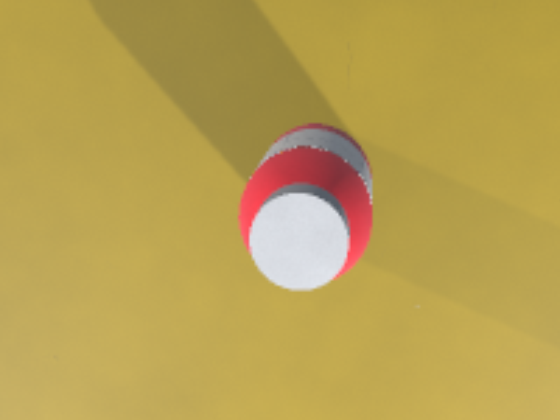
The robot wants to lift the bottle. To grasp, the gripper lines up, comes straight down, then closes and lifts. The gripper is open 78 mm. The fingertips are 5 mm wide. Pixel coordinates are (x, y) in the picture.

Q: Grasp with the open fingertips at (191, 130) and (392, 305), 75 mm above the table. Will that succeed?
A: Yes
